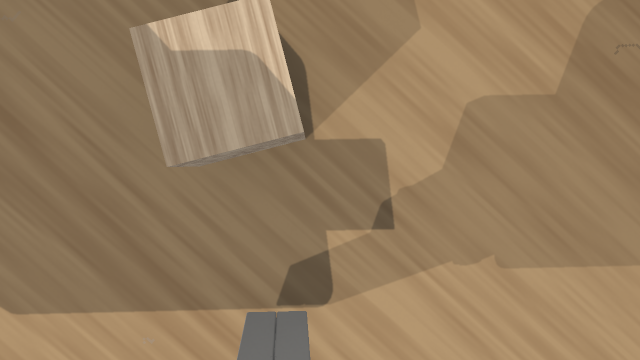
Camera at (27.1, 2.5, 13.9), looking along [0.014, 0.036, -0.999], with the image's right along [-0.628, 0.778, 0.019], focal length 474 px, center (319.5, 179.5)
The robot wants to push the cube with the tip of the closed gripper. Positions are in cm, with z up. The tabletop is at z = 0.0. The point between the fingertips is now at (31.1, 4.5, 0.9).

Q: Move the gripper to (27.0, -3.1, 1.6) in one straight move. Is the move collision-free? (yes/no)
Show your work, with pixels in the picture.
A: Path of the gripper's tip: (277, 323) to (139, 23)
Height above the table: 0.9 cm to 1.6 cm
After 4.3 cm, a finger hits the cube at (186, 166).
Answer: no

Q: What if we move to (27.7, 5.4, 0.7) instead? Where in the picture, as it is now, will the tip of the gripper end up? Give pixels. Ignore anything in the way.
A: (378, 247)

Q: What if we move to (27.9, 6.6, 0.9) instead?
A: (406, 279)
